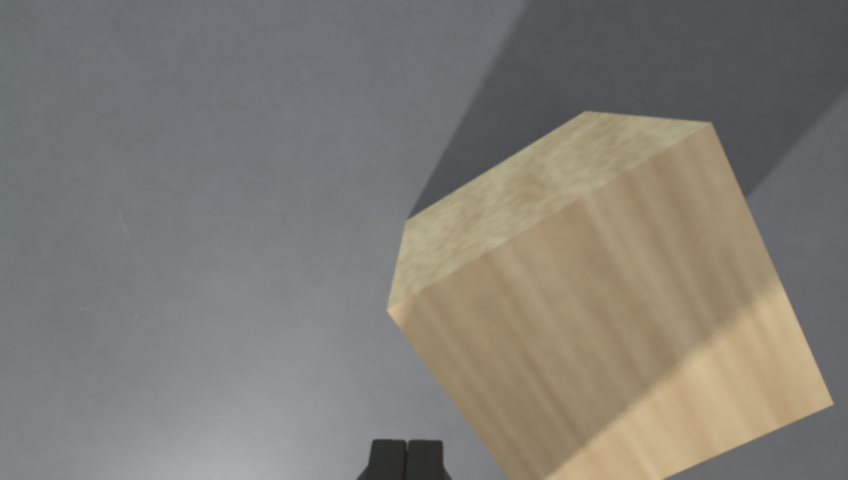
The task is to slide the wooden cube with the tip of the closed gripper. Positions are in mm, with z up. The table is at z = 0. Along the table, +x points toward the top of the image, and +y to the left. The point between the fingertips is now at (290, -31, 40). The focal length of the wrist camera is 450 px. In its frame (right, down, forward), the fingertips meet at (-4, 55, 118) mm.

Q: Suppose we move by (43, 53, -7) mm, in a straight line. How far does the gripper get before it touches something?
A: All the way
